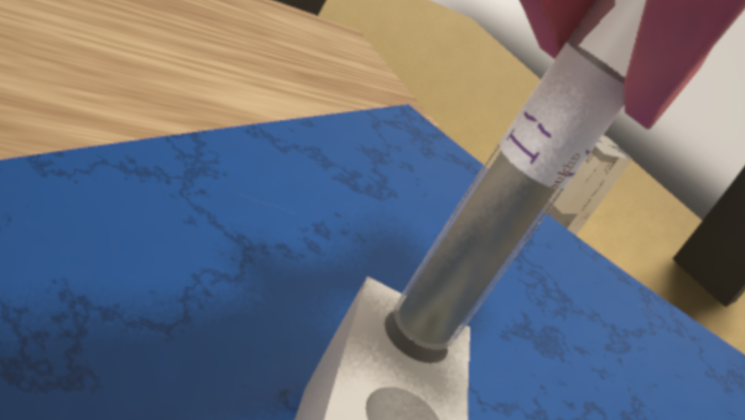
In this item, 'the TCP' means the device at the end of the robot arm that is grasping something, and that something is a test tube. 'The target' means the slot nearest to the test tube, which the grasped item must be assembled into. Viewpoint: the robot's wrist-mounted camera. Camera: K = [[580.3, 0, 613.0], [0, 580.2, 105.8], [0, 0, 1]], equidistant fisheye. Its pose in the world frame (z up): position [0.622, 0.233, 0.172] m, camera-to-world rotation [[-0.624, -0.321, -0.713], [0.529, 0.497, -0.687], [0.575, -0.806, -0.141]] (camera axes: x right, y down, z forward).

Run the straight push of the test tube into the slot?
Yes. It's lined up and straight, so guide it straight in.
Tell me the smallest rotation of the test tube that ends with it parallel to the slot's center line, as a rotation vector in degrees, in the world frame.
[0, 0, 0]
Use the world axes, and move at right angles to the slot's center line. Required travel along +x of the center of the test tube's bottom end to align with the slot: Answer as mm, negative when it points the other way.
0
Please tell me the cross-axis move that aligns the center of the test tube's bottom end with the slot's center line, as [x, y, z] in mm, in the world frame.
[-0.3, -0.2, 0.0]
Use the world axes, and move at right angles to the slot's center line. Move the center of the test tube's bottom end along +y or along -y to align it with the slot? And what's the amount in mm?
0 mm
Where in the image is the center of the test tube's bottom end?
[423, 325]
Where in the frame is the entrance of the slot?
[416, 335]
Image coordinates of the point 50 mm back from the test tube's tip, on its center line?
[510, 196]
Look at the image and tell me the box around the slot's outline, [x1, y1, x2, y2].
[384, 309, 448, 363]
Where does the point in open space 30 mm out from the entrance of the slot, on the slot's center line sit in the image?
[464, 265]
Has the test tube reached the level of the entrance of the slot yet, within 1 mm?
No
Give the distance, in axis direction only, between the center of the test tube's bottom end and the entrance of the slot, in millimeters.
5 mm
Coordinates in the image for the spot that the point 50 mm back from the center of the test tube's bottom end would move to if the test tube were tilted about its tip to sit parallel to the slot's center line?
[510, 197]
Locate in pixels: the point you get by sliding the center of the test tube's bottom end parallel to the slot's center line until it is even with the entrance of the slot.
[416, 336]
